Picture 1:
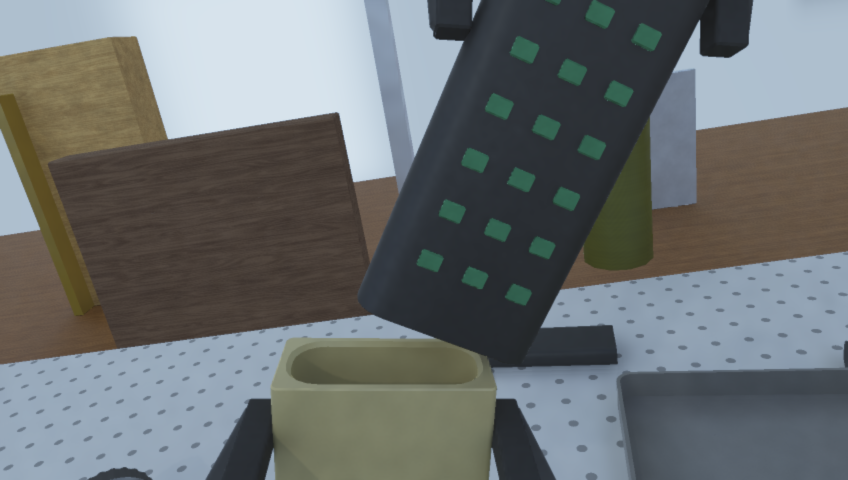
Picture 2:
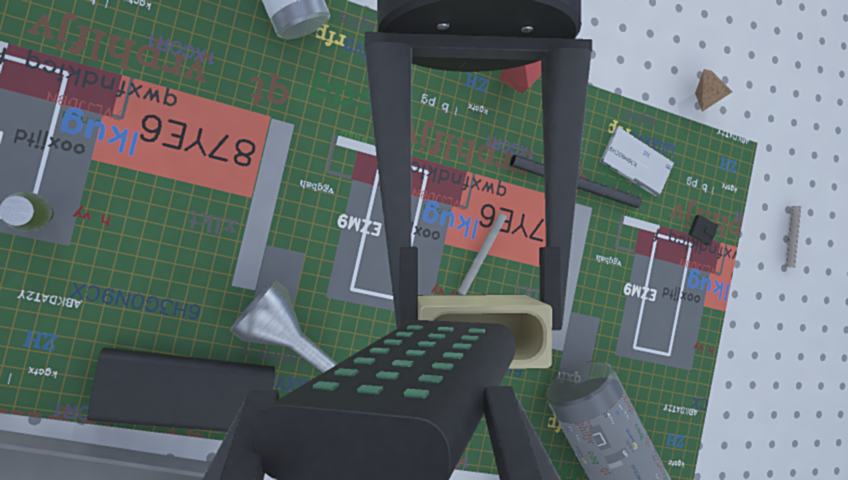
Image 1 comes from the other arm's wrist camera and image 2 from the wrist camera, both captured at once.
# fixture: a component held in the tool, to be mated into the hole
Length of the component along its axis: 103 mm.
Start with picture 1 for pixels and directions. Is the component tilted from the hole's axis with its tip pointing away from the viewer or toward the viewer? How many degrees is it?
3 deg toward
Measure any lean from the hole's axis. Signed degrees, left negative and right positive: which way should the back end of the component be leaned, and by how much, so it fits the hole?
-21°
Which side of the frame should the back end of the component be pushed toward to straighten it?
Left
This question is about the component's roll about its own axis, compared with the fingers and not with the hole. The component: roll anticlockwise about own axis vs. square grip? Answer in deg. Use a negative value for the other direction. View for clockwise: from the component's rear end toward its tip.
0
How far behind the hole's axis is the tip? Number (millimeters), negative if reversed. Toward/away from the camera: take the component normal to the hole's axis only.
1
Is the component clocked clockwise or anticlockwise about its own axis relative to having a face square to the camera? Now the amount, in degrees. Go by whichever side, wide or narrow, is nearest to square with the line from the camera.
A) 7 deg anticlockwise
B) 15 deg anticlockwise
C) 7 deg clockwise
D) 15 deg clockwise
B
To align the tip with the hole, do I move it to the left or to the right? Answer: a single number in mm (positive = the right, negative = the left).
-13
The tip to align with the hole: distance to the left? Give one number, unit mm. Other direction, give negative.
13
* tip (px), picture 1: (441,326)
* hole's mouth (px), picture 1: (385,361)
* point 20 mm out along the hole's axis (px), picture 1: (386,286)
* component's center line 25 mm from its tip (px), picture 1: (483,235)
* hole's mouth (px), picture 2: (486,337)
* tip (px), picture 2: (456,343)
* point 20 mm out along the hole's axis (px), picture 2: (498,347)
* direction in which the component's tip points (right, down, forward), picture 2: [0.27, -0.04, 0.96]
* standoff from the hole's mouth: 10 mm
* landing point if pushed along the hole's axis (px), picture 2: (452,338)
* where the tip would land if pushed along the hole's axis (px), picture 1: (439,360)
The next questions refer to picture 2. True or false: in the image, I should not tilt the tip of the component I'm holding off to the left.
False
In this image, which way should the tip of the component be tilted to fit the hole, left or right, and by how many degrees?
Left, 21 degrees
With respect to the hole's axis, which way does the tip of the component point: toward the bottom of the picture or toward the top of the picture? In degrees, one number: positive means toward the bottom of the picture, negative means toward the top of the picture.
-2
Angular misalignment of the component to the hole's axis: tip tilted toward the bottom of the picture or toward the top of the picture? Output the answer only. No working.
up
